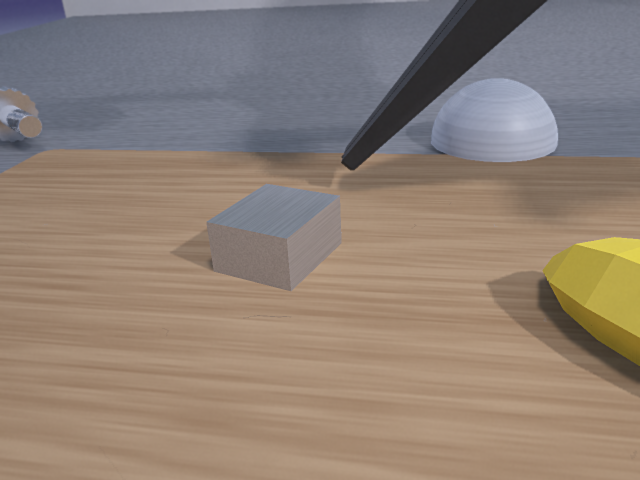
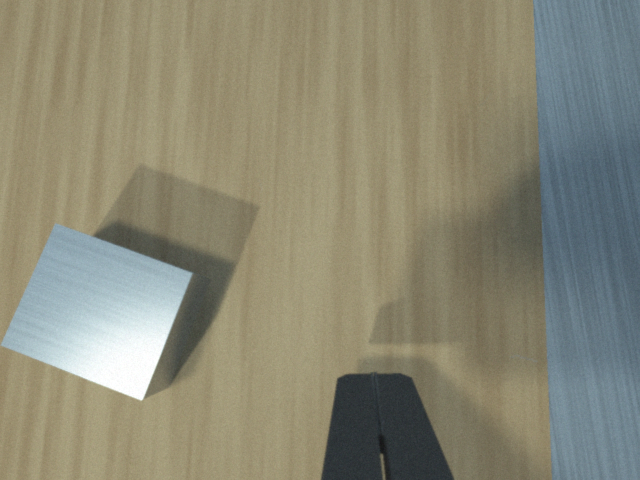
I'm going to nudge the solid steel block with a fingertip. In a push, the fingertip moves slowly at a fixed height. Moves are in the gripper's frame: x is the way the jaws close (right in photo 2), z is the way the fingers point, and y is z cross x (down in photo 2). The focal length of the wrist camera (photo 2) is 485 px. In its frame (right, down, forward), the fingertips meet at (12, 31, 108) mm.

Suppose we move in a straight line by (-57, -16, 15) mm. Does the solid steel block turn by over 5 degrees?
Yes.
